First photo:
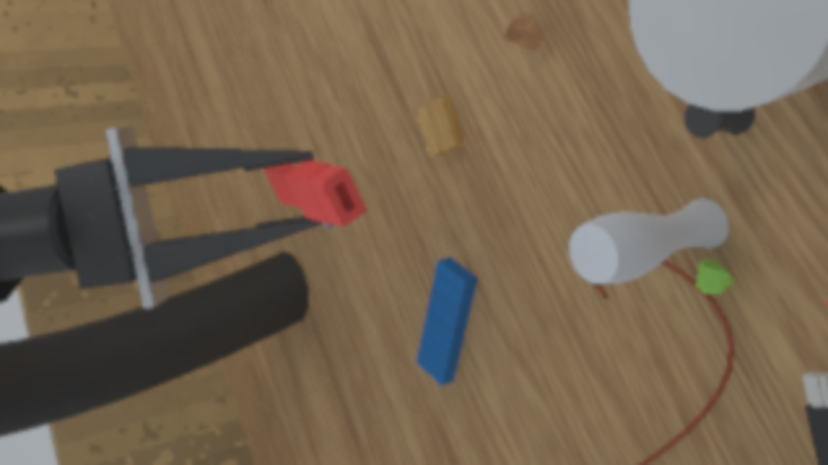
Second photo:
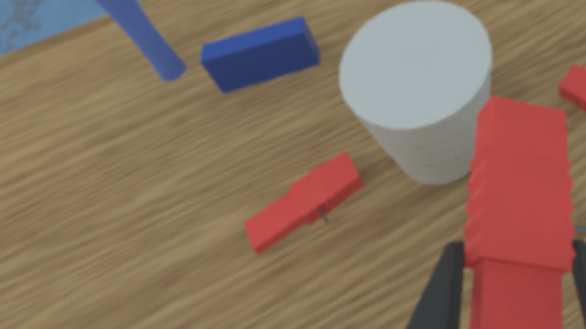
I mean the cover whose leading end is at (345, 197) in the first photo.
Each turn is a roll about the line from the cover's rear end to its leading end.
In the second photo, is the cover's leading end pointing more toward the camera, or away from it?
away
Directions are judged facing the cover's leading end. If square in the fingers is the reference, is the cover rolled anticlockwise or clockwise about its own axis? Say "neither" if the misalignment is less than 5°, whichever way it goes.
anticlockwise
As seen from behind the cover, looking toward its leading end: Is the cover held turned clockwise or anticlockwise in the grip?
clockwise
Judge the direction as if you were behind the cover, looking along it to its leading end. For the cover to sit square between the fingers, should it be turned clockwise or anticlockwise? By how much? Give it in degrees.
19° anticlockwise
